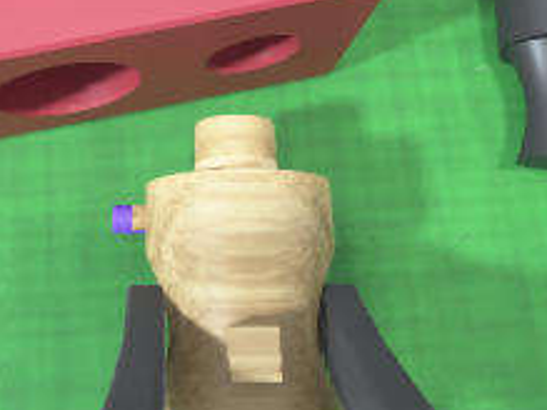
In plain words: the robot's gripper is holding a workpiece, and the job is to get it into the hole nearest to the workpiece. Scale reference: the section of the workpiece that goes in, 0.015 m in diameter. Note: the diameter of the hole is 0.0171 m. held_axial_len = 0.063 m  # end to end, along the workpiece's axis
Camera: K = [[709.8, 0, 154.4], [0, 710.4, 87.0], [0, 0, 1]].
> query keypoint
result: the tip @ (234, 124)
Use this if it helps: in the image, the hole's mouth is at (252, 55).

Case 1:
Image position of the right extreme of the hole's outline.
(296, 44)

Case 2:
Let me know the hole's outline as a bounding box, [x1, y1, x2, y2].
[209, 36, 296, 71]

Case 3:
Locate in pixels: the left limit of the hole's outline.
(209, 66)

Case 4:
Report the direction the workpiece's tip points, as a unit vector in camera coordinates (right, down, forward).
[0.00, -0.95, 0.30]

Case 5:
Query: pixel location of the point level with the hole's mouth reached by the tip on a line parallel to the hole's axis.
(220, 65)

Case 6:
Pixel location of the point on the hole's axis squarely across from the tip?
(267, 114)

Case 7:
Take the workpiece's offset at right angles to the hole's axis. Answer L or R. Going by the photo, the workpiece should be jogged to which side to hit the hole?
R

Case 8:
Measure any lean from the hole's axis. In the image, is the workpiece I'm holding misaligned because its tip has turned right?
Yes

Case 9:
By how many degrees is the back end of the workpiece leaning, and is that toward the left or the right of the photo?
11°, toward the left.

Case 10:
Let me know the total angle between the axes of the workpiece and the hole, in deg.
11 deg
